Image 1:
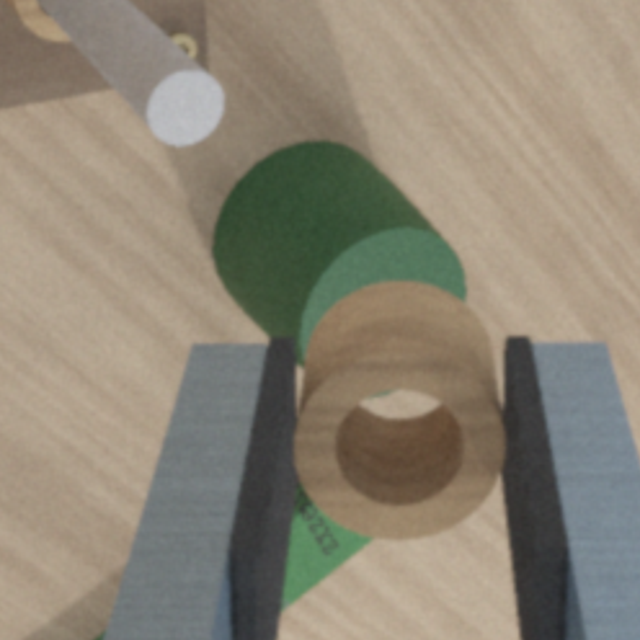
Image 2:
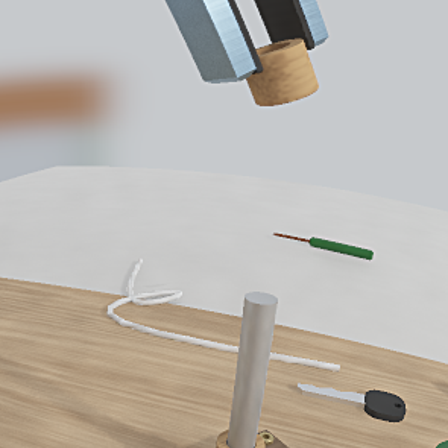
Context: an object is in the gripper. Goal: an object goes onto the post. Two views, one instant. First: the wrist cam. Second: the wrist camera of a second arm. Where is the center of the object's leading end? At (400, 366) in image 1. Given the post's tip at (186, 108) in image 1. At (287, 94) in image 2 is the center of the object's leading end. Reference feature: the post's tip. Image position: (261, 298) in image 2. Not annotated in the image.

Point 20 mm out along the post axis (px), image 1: (251, 173)
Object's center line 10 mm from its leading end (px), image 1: (399, 432)
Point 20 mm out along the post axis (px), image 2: (269, 227)
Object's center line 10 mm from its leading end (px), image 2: (273, 57)
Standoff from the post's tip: 54.8 mm
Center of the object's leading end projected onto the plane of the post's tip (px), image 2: (266, 302)
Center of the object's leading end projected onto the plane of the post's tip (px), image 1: (181, 133)
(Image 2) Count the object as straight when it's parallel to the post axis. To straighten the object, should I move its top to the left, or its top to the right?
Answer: Top to the right
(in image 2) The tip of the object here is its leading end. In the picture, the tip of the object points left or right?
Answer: right
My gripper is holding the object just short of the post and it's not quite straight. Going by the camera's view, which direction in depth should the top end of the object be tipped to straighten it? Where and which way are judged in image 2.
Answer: Away from the camera
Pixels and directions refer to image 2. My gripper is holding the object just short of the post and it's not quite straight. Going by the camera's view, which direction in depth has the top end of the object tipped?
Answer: Toward the camera
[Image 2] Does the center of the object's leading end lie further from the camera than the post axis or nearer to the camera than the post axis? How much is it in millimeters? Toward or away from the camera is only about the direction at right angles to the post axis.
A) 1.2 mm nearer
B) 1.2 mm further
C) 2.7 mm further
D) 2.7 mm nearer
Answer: D
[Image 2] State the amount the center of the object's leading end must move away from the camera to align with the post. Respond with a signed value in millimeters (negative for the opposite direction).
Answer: 2.7
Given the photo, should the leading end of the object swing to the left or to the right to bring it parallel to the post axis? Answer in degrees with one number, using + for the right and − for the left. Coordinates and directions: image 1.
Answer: -27.9
